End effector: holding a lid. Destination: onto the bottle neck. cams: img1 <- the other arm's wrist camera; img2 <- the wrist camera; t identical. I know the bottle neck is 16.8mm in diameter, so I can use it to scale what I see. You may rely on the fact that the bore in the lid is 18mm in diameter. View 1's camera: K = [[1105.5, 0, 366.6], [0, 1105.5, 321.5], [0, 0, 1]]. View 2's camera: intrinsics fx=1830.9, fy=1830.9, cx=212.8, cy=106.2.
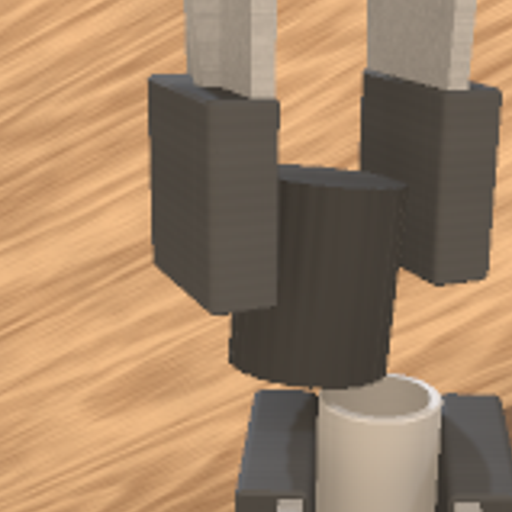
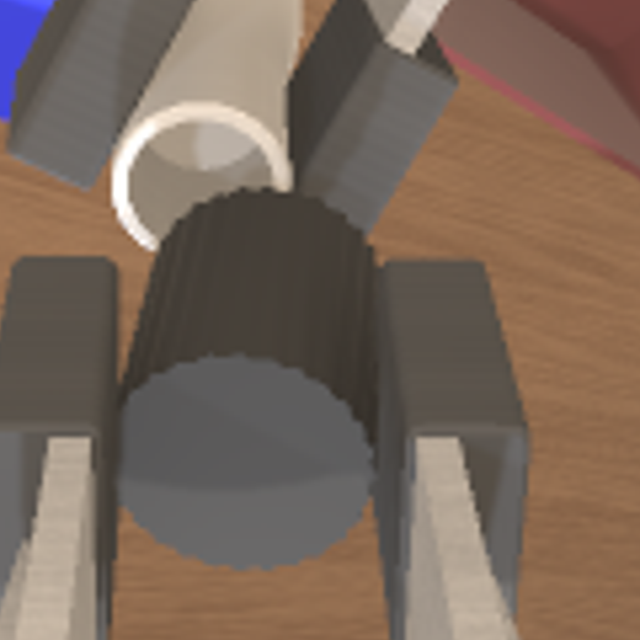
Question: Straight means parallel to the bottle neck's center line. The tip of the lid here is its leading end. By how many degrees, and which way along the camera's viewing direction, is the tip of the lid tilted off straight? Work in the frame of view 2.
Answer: 3° toward the camera
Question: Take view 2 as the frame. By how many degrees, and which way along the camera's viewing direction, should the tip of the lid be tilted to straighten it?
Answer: 3° away from the camera
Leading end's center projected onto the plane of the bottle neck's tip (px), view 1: (307,376)
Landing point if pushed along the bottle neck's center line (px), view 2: (267,278)
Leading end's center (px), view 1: (307,364)
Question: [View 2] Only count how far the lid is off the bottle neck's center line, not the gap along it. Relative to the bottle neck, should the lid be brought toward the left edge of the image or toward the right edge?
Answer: It should be brought toward the left edge.
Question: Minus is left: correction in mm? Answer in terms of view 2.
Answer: -6.1 mm
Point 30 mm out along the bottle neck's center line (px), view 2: (197,360)
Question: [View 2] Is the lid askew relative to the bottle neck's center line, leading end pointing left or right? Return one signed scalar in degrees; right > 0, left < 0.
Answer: 7
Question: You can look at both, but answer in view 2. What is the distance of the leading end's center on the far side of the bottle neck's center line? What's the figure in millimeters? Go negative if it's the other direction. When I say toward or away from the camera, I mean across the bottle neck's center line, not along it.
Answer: 10.0
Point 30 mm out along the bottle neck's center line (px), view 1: (390,178)
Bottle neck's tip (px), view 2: (200,186)
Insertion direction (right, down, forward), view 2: [0.00, -0.42, 0.91]
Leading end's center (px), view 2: (267,288)
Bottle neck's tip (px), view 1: (380,395)
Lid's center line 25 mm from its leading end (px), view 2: (240,454)
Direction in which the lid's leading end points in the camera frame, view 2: [0.11, -0.46, 0.88]
